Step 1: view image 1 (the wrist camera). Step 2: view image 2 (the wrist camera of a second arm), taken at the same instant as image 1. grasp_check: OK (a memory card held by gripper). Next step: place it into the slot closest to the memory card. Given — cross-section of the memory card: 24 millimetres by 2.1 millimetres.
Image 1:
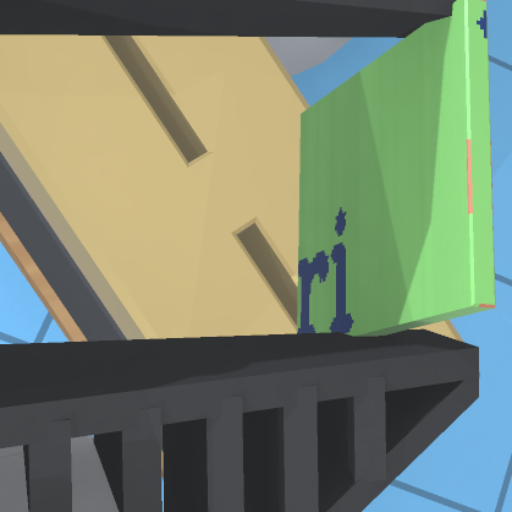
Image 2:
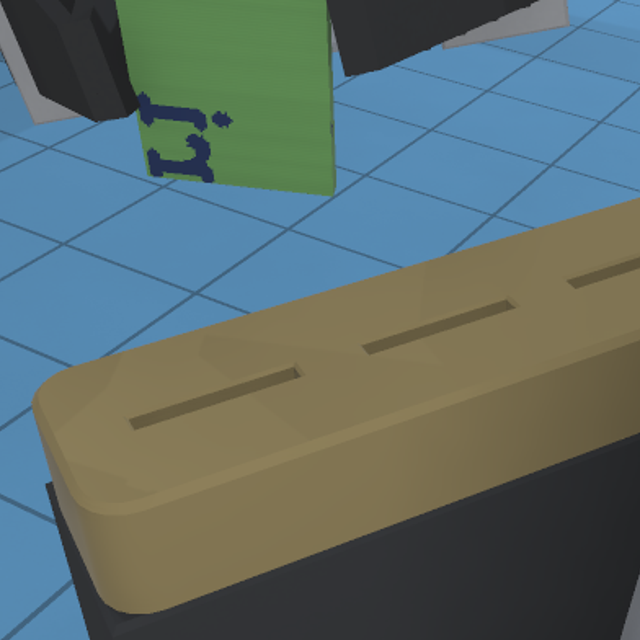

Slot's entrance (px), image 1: (300, 309)
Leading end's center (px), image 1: (307, 230)
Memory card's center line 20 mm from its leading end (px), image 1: (403, 183)
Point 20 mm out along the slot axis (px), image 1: (344, 294)
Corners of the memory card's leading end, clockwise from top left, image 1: (299, 114), (318, 117), (315, 352), (295, 351)
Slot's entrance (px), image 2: (216, 395)
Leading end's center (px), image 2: (241, 182)
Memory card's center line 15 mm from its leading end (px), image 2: (230, 78)
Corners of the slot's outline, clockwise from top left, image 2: (127, 416), (293, 363), (301, 374), (134, 427)
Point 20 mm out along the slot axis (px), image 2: (197, 272)
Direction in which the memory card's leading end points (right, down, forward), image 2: [0.00, 0.62, 0.78]
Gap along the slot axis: 29 mm
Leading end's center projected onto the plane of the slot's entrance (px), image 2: (263, 369)
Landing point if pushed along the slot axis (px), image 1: (250, 266)
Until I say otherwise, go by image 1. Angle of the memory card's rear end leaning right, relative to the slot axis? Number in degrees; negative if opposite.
9
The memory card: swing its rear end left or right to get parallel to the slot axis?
Left
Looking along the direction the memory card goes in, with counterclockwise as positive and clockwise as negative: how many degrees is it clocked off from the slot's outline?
-36°
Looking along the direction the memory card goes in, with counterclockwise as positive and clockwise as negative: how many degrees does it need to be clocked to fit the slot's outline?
36°
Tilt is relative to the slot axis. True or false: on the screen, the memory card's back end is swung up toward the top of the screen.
True
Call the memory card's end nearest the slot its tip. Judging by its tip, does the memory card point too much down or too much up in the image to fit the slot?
down
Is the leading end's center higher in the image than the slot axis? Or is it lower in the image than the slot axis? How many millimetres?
5 mm higher
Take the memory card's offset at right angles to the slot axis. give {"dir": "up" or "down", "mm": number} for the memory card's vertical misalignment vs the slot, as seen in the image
{"dir": "up", "mm": 5}
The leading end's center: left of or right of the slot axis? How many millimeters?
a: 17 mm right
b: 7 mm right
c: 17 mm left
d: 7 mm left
d
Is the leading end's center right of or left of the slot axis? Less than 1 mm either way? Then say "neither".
Left
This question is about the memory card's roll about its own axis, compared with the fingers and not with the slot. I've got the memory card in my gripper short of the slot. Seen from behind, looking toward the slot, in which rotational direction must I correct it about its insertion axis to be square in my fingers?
Counter-clockwise
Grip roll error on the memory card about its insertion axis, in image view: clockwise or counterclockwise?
clockwise
